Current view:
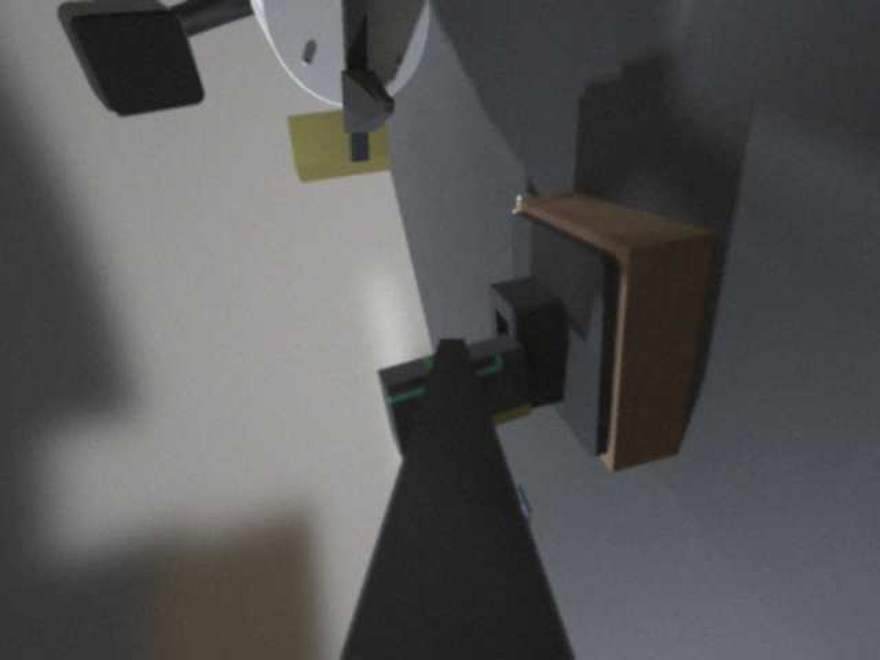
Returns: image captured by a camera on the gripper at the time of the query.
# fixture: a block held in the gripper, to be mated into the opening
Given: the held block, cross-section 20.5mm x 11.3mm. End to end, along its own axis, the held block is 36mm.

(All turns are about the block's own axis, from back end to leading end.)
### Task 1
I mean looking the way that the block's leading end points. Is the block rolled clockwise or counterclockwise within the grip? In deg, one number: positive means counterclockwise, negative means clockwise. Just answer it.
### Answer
21
